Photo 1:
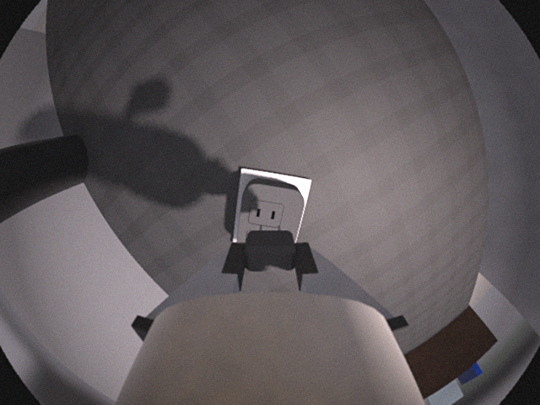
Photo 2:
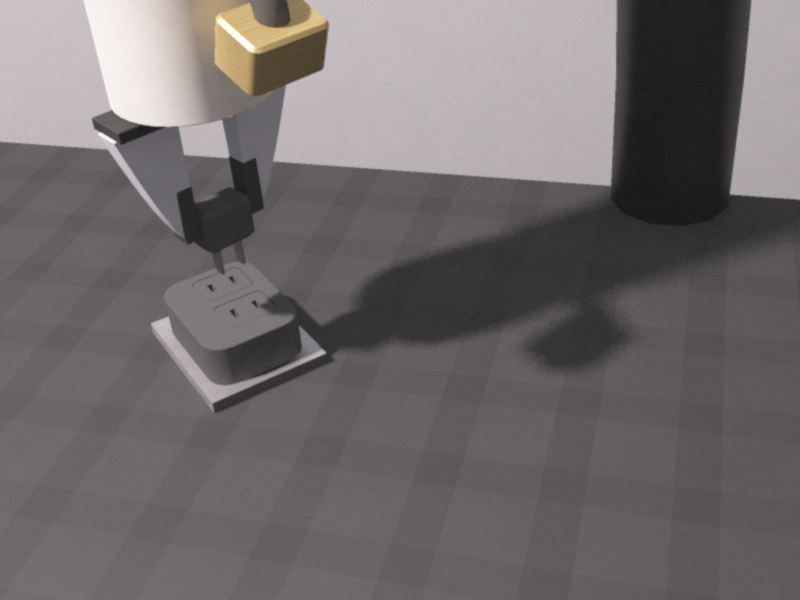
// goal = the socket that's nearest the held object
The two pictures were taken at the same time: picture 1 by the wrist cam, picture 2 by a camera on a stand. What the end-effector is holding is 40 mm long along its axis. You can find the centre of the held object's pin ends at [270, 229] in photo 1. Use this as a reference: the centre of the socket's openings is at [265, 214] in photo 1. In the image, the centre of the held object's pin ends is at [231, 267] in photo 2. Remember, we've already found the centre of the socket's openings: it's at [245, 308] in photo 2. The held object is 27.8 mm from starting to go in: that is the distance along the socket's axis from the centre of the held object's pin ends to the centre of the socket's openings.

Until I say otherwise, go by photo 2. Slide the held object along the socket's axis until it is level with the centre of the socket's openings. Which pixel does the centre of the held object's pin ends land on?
[239, 311]
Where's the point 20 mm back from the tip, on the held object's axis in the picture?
[224, 234]
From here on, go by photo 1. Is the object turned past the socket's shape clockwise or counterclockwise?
counterclockwise
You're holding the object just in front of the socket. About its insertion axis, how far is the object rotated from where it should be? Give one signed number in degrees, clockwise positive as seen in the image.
-10°
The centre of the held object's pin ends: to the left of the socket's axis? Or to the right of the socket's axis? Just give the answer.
right
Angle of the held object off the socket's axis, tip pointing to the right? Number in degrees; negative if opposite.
0
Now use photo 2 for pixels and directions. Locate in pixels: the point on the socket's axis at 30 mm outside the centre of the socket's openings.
[236, 261]
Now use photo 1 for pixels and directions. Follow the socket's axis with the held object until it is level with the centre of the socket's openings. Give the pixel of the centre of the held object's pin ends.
[270, 214]
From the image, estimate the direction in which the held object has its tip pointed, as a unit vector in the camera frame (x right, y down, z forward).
[0.00, -0.32, 0.95]
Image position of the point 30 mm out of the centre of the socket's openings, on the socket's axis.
[264, 230]
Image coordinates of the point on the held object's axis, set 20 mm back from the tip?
[270, 243]
